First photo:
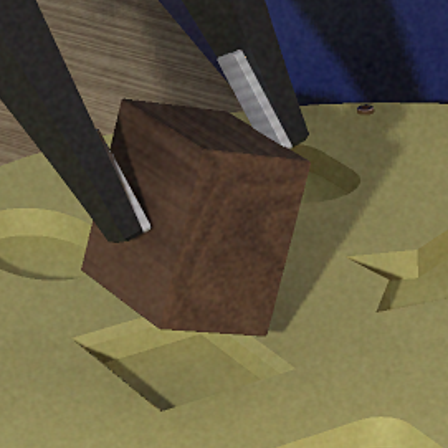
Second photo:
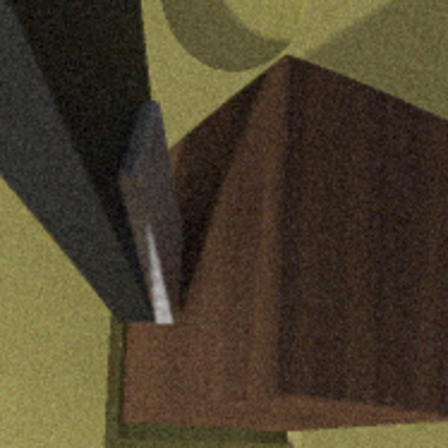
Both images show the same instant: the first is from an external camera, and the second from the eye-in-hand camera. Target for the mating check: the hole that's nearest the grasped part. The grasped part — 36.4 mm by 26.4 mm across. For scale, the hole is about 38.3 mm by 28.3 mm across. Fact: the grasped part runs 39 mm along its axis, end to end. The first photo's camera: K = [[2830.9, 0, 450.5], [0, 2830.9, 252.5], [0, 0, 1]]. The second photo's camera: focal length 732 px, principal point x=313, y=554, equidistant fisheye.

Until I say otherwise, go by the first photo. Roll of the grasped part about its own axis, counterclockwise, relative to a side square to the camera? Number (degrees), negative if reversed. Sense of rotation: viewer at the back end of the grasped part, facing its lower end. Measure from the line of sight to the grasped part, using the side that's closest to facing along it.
+32
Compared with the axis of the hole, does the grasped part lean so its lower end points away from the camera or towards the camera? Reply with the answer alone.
towards
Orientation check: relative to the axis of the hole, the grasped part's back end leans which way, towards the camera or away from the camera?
away
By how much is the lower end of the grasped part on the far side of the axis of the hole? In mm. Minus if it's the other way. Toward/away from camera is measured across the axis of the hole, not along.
0.0
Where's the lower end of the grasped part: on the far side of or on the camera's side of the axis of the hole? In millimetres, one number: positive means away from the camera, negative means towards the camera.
0.0
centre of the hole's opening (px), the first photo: x=182, y=353
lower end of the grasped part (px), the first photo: x=172, y=303
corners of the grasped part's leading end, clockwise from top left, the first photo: x=80, y=270, x=185, y=279, x=266, y=337, x=158, y=329
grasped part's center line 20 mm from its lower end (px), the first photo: x=194, y=215
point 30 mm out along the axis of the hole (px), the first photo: x=171, y=226
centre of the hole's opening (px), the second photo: x=209, y=324
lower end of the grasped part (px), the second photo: x=212, y=305
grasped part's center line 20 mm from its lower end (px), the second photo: x=287, y=275
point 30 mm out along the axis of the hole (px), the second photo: x=238, y=277
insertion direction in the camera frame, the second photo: [-0.26, -0.11, 0.96]
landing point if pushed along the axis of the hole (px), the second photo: x=203, y=321
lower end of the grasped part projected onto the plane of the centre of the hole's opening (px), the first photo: x=176, y=353
